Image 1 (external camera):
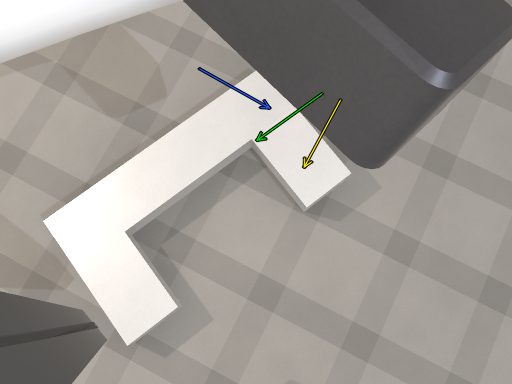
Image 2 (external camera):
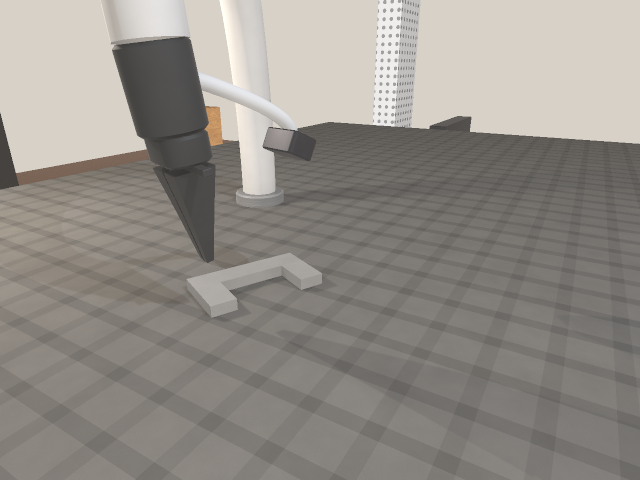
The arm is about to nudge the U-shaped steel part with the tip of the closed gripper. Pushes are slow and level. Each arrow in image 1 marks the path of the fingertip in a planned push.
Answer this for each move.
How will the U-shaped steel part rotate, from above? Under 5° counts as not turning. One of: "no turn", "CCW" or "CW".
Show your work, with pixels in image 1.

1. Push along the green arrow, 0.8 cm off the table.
Center of mass: (191, 187)
Path: (322, 93) to (257, 140)
The line of the push goes through the center of mass.
That leaves almost no lever to turn it.
Answer: no turn
